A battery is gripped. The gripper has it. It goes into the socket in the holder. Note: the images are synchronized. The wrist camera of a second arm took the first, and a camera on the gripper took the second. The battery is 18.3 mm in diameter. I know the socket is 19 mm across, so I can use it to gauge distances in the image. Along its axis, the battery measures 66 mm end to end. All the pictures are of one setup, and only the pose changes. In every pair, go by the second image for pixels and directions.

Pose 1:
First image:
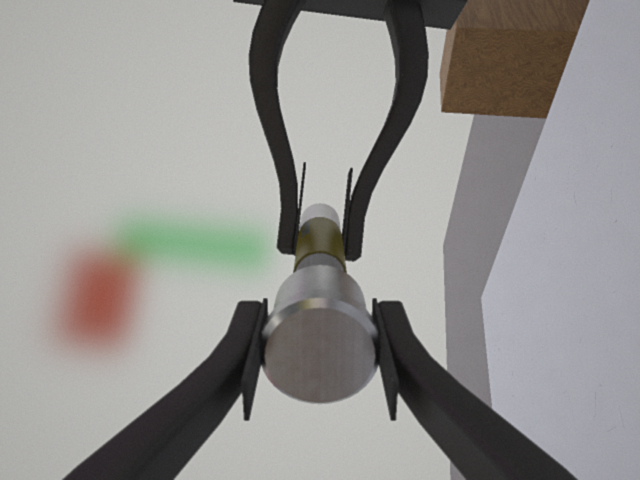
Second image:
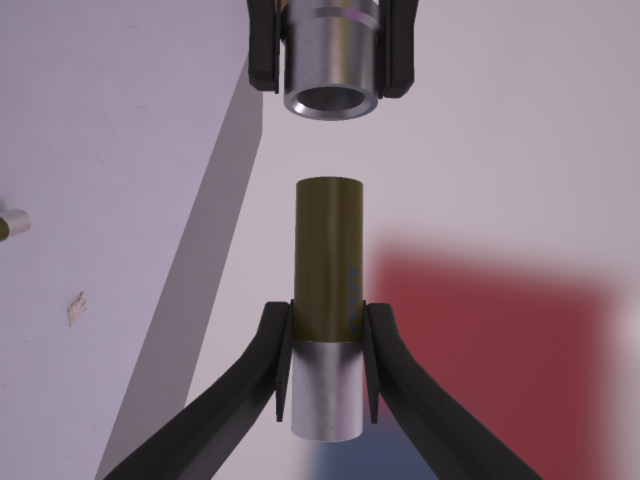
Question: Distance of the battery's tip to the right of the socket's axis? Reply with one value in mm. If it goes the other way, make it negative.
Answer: 0

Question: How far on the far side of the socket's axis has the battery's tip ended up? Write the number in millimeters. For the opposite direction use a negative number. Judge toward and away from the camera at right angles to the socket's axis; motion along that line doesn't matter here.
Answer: 0

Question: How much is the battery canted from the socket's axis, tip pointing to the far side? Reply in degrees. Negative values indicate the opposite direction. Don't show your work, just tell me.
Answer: 0

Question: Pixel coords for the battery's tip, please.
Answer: (329, 183)

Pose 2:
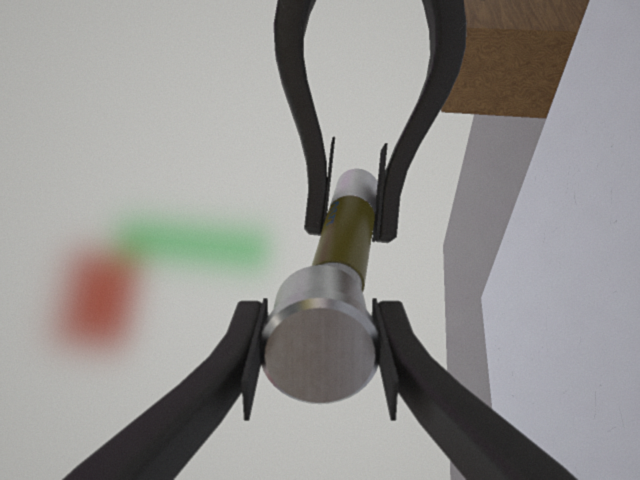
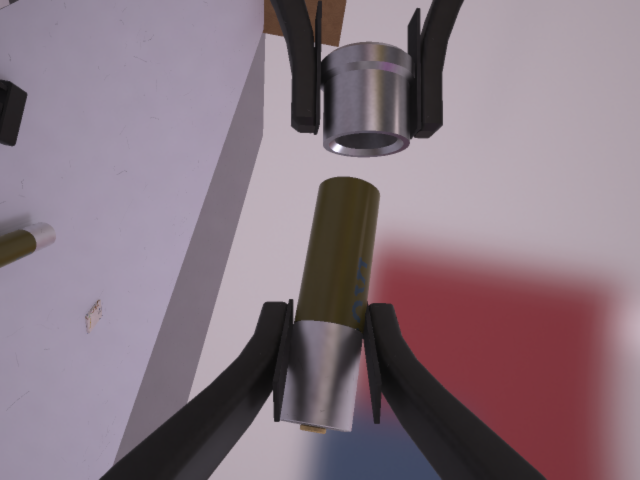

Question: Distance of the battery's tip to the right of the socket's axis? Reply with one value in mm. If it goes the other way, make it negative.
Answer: -5

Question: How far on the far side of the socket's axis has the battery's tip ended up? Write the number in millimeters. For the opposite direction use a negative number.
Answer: -2

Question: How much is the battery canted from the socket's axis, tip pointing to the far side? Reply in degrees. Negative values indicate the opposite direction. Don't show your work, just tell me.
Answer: 18

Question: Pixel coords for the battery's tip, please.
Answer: (349, 191)
